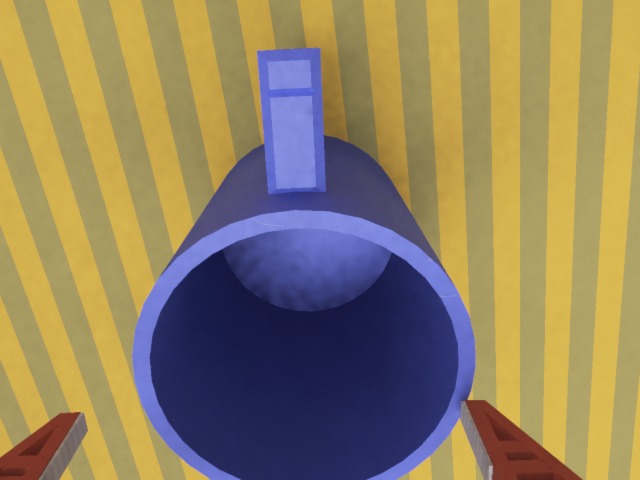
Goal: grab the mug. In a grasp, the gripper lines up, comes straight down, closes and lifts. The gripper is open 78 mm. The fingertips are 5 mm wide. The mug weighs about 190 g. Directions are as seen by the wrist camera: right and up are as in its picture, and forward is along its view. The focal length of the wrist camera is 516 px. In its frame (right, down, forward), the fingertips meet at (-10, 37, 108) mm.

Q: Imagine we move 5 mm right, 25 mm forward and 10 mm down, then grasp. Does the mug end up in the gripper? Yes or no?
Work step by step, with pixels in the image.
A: Open fingertips: (150, 424) and (454, 415)
Their height above the table: 72 mm
Way in: clear.
The fingers overlap it by 18 mm from their tips.
They meet a corner or a slope.
That's too steep for friction to hold.
Answer: No

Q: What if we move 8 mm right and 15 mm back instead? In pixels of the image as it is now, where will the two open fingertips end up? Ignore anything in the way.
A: (96, 449) and (529, 436)

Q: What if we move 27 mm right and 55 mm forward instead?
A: (250, 360) and (498, 352)

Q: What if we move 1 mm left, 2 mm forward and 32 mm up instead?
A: (86, 267) and (452, 257)

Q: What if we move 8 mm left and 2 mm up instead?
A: (49, 409) and (423, 398)

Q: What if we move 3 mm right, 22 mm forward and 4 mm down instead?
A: (137, 407) and (448, 397)

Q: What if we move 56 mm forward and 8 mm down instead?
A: (166, 383) and (411, 375)

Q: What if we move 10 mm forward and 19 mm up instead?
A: (105, 324) and (449, 313)
